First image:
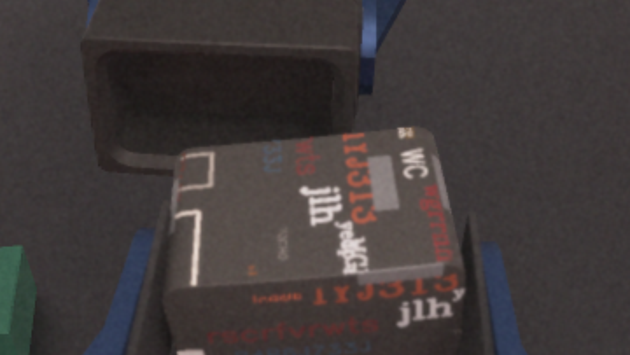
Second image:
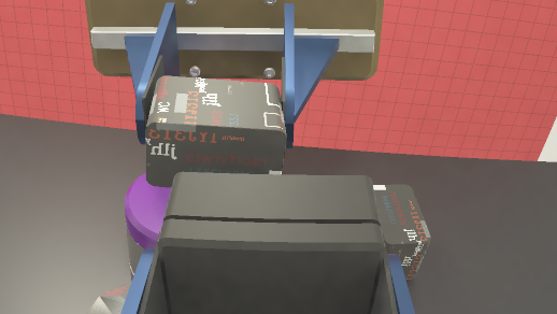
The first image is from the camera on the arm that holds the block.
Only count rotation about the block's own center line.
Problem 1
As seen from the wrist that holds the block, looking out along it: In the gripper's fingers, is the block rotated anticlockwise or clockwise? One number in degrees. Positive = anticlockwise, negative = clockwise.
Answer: +6

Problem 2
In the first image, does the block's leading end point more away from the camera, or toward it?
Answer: away

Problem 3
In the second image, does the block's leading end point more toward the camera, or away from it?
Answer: toward

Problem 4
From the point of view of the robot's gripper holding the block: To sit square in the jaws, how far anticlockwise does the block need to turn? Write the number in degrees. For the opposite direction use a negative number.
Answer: -6
